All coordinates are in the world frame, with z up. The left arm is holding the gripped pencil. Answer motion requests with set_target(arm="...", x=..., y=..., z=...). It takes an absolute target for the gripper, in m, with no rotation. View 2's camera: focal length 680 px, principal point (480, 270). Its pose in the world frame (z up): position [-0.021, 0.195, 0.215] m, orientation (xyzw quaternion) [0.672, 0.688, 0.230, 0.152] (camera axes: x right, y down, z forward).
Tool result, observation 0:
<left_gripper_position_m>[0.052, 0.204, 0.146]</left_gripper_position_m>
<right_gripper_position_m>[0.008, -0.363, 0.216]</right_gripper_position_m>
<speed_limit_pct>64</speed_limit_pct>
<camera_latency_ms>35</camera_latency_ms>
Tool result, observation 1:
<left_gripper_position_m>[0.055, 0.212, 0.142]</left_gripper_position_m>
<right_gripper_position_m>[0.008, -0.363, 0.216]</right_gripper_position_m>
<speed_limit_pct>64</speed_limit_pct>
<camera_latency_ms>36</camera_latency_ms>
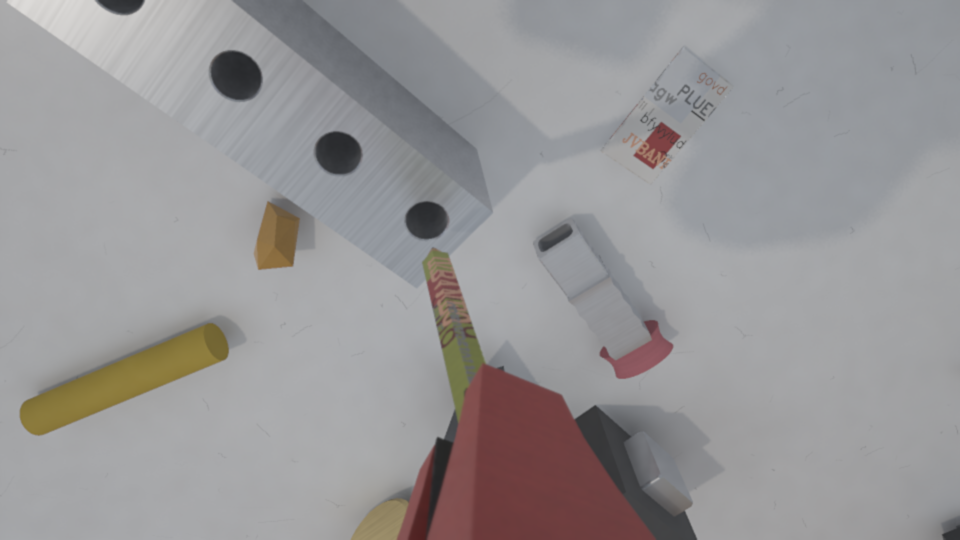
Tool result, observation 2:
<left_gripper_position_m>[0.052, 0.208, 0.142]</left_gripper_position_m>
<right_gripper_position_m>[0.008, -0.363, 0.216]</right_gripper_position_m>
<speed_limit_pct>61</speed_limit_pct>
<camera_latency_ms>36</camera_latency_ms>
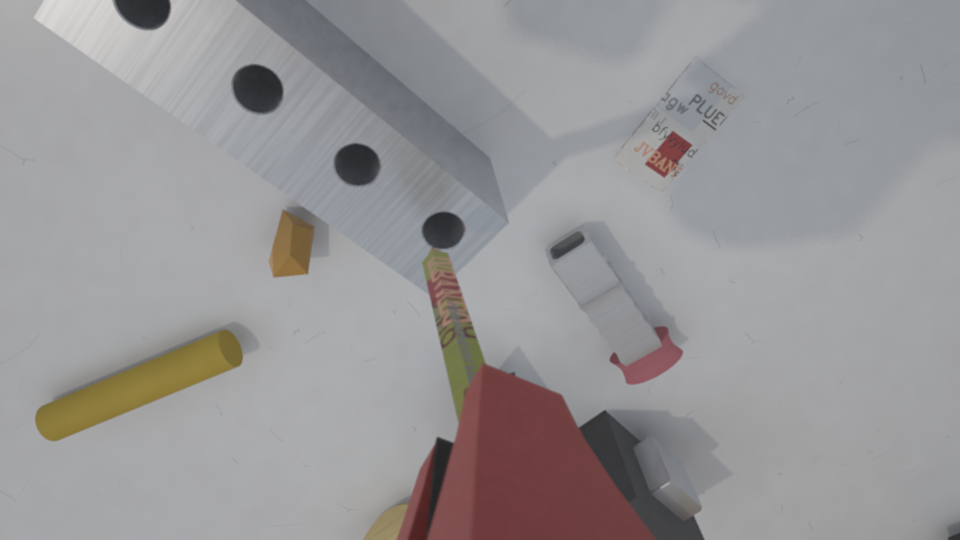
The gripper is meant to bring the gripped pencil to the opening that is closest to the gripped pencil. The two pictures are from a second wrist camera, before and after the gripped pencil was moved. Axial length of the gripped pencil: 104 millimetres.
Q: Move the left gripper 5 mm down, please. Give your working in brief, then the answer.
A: Now at [0.052, 0.208, 0.142]
Move by [0.000, 0.000, -0.005]
x: 0.052 + 0.000 = 0.052
y: 0.208 + 0.000 = 0.208
z: 0.142 - 0.005 = 0.137
So: set_target(arm="left", x=0.052, y=0.208, z=0.137)
